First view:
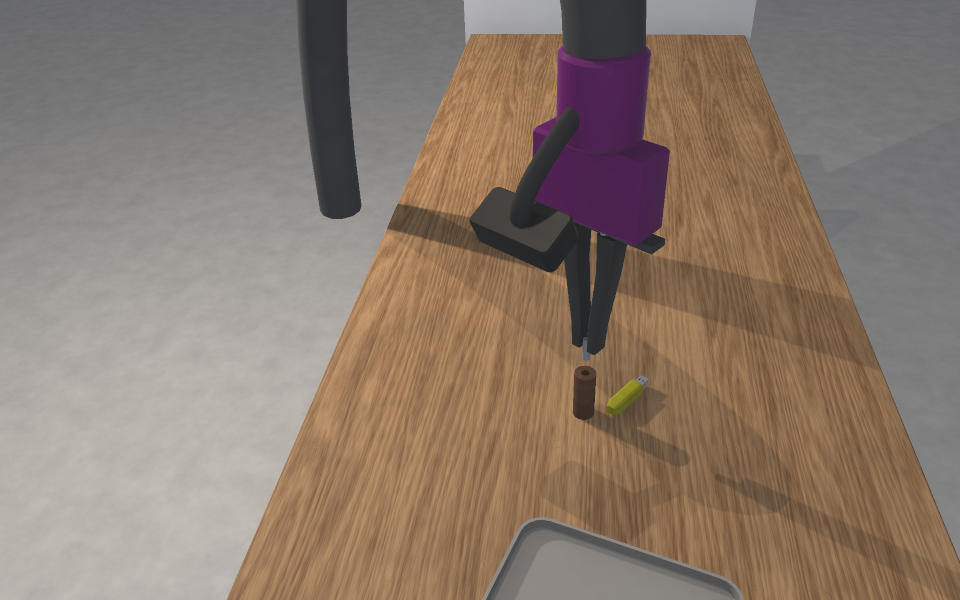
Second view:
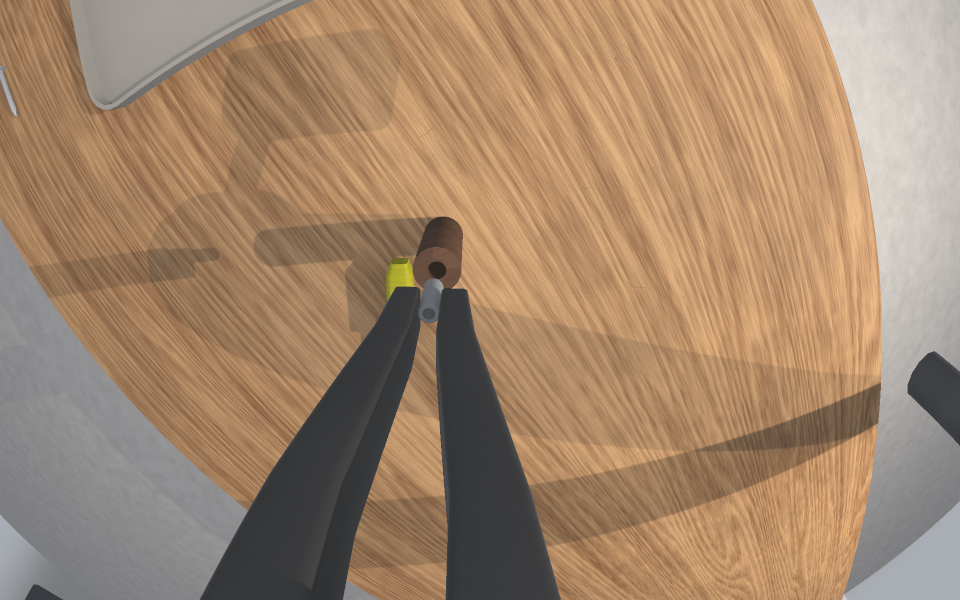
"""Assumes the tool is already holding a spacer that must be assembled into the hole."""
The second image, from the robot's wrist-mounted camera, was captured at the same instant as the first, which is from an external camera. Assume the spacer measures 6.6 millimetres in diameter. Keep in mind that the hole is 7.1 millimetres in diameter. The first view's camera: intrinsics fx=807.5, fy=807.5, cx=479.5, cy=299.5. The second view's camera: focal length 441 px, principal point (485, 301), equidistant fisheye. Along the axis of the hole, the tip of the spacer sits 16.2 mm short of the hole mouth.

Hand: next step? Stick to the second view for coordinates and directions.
It's lined up and straight, so slide it straight in.
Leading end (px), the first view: (586, 358)
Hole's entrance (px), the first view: (585, 372)
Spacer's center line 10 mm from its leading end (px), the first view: (586, 348)
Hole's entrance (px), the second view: (436, 270)
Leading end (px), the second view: (433, 287)
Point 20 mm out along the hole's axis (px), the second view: (432, 292)
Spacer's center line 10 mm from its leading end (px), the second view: (431, 299)
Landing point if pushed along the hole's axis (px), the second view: (436, 269)
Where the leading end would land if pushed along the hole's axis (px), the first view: (585, 373)
